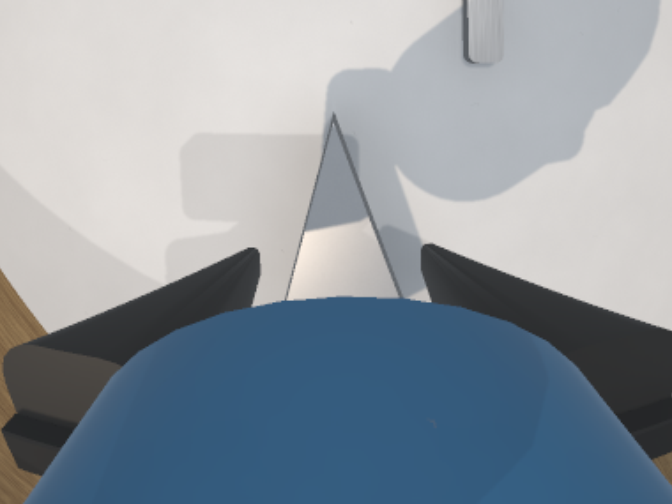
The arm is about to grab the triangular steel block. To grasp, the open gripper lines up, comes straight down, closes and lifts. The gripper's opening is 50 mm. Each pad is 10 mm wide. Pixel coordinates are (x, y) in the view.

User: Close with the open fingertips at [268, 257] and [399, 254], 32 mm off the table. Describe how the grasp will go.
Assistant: It's held firmly, and lifts cleanly.
